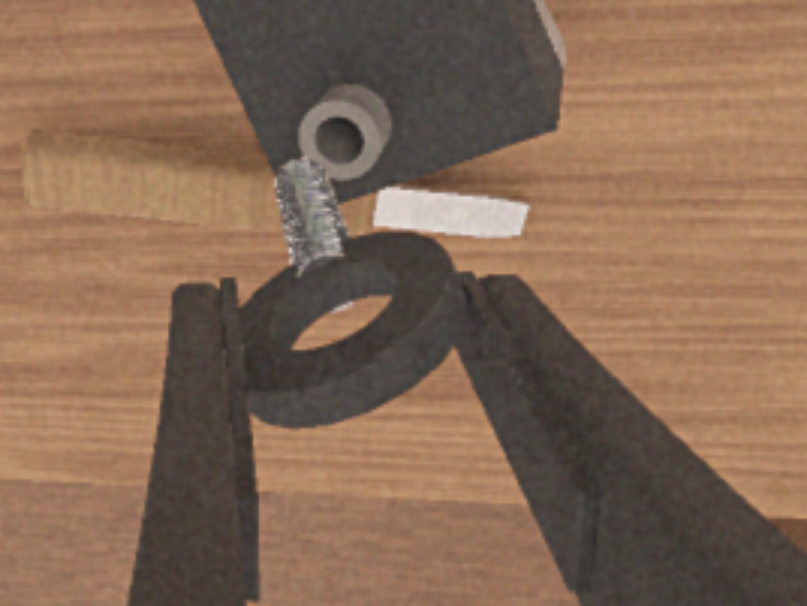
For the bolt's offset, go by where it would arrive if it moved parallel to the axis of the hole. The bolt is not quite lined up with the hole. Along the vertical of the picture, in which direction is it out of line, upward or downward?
Upward

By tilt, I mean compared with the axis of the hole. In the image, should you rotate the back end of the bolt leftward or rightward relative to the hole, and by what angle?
Leftward, 20.4°

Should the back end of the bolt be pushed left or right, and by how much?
Left, 20.4°

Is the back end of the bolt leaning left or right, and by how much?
Right, 20.4°
